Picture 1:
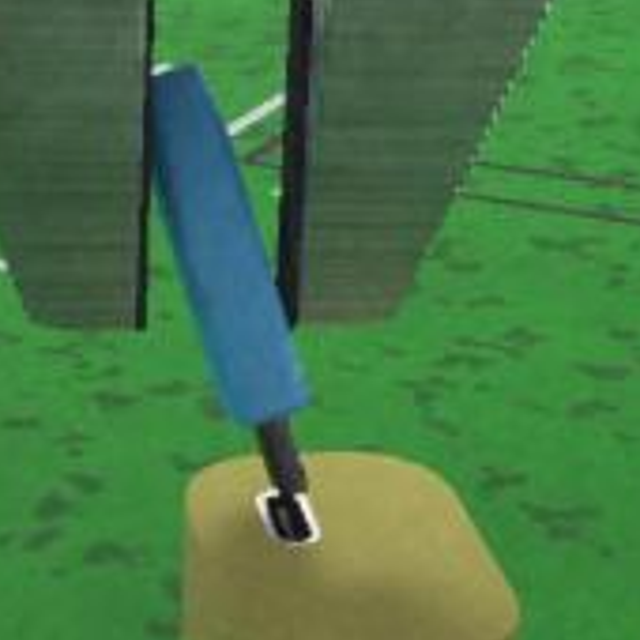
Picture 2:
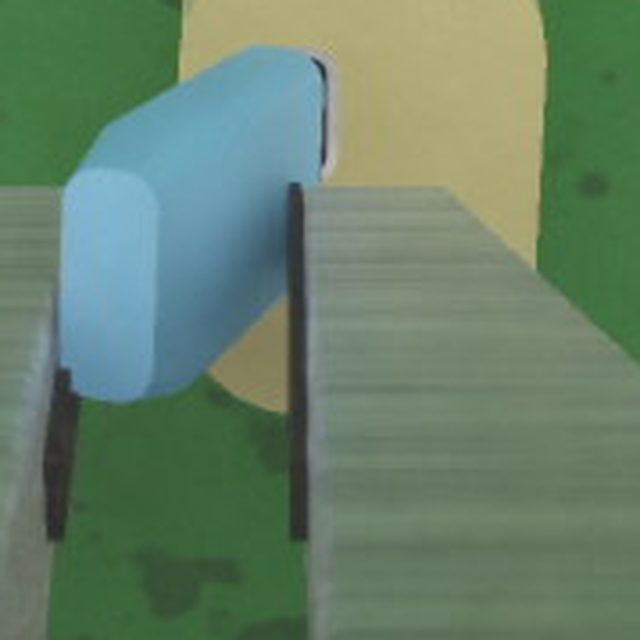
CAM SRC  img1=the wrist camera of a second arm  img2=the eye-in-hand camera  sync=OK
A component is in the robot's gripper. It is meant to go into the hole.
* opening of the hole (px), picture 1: [288, 517]
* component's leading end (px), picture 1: [290, 487]
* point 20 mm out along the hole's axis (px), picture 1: [300, 292]
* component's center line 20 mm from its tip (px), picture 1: [218, 255]
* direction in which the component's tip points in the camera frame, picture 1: [0.28, 0.94, 0.18]
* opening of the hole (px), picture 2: [304, 116]
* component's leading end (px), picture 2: [304, 140]
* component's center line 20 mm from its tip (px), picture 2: [203, 215]
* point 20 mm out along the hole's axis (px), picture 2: [307, 284]
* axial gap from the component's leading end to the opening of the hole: 3 mm
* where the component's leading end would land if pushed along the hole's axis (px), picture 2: [304, 118]
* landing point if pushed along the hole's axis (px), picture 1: [288, 518]
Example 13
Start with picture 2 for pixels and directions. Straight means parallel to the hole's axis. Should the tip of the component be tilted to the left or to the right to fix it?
The tip should be tilted to the left.
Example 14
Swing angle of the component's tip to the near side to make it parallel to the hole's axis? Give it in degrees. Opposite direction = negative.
+17.0
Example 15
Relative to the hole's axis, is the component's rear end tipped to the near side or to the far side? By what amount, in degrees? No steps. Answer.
near side, 17.0°
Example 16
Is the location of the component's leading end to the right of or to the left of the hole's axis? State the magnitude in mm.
0 mm
